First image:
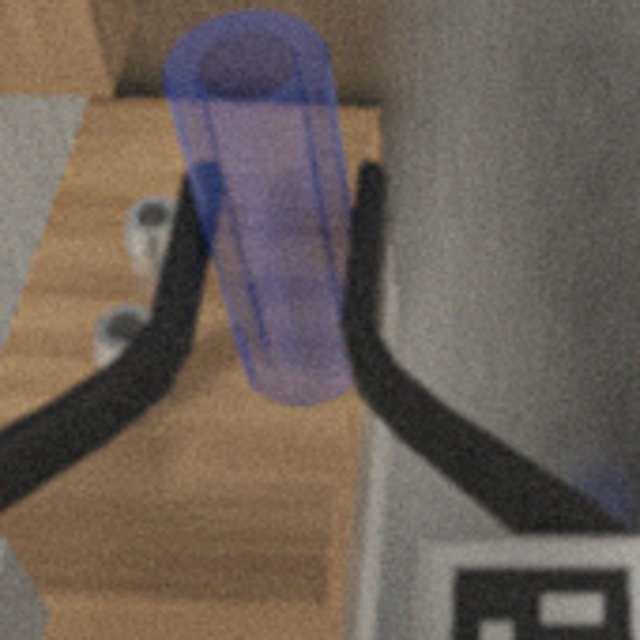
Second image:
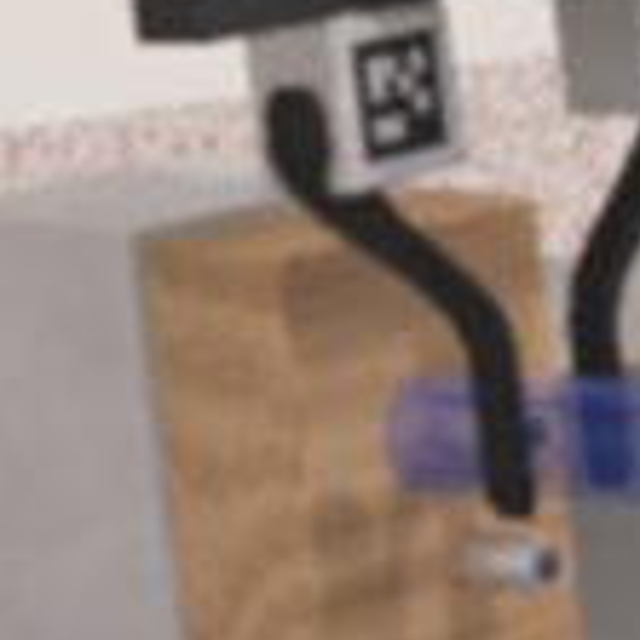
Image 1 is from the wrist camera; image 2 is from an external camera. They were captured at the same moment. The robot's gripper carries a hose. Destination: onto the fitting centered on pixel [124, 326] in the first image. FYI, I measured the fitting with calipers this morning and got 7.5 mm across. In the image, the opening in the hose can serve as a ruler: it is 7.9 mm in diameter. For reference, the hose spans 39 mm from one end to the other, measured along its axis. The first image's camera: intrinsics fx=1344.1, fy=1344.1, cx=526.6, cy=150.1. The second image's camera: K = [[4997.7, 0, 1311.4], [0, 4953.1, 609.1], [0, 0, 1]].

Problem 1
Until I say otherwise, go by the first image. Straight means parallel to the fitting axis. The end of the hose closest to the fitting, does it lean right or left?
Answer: It leans right.
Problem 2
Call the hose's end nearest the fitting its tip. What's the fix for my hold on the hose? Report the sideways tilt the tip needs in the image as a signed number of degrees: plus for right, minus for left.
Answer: -4.2°
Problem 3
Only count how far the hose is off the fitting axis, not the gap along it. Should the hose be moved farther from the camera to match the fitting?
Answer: Yes
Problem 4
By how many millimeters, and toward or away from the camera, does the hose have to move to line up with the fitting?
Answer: 9.7 mm away from the camera.
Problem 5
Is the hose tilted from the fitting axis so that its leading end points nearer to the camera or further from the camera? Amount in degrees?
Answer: 1.6° further
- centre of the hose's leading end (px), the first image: [307, 352]
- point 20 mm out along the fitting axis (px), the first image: [92, 191]
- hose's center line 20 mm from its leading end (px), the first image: [280, 224]
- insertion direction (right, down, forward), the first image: [-0.06, 0.71, 0.70]
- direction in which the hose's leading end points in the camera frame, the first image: [0.00, 0.68, 0.74]
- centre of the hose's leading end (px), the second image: [421, 433]
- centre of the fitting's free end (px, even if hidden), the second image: [535, 433]
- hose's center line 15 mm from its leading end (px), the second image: [527, 438]
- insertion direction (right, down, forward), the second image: [-0.81, -0.11, 0.58]
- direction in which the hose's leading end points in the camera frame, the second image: [-0.84, -0.05, 0.54]
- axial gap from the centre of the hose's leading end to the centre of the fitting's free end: 2.6 mm
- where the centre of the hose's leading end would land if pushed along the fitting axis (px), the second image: [404, 431]
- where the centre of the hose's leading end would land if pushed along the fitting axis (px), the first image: [308, 368]
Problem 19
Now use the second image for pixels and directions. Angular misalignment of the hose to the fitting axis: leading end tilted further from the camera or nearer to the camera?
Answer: nearer
